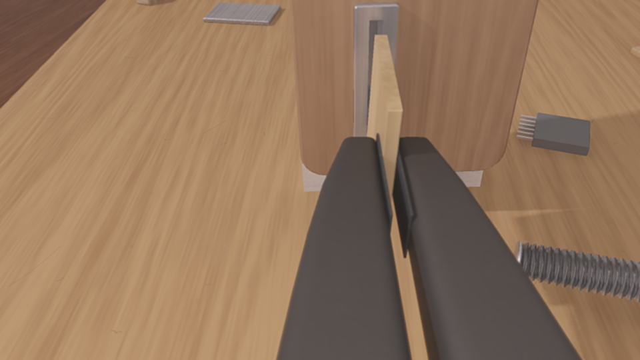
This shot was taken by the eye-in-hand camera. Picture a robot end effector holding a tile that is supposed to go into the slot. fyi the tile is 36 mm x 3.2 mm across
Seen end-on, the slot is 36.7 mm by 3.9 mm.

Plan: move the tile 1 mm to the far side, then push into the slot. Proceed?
Not yet. That move goes the wrong way. Turn the tile 3° counterclockwise, as seen from its tail end. Shift the tile 1 mm to the near side. Then guide it straight in.
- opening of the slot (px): x=374, y=80
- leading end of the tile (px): x=375, y=93
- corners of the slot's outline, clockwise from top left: x=369, y=20, x=383, y=19, x=379, y=131, x=366, y=132
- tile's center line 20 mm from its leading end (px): x=381, y=132
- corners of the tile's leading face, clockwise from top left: x=374, y=34, x=386, y=34, x=376, y=145, x=366, y=145
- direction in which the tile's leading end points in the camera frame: [0.01, -0.62, 0.78]
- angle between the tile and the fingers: 1°
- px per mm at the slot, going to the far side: 3.0
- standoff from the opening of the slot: 6 mm
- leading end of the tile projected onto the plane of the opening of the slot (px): x=374, y=84
